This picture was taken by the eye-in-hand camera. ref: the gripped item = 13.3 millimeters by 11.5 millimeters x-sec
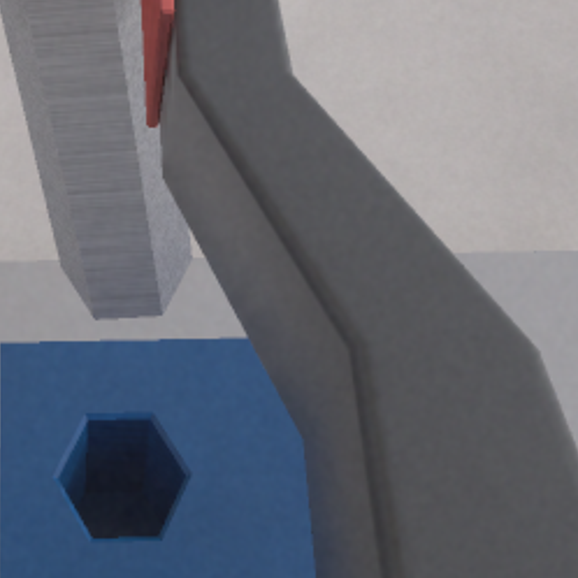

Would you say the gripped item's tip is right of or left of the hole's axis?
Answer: left

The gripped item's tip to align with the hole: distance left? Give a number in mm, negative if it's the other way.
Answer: -1

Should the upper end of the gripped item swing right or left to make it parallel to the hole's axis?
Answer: right

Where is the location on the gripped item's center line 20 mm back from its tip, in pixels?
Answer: [107, 157]

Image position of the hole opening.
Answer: [122, 475]

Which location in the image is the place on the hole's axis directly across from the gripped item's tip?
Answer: [134, 339]

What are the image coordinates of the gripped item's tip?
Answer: [127, 267]

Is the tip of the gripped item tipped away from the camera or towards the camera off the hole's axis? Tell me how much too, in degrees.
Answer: towards, 2 degrees

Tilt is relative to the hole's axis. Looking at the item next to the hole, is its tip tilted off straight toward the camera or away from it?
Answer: Its tip is tilted off toward the camera.

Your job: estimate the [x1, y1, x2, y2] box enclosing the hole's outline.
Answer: [61, 417, 183, 536]

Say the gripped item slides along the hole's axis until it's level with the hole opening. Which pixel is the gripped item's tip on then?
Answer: [116, 408]

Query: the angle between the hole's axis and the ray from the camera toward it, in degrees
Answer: 20 degrees

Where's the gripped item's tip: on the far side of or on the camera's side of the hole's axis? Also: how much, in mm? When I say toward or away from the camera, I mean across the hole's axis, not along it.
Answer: far side, 7 mm

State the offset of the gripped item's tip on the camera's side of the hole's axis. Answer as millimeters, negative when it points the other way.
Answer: -7
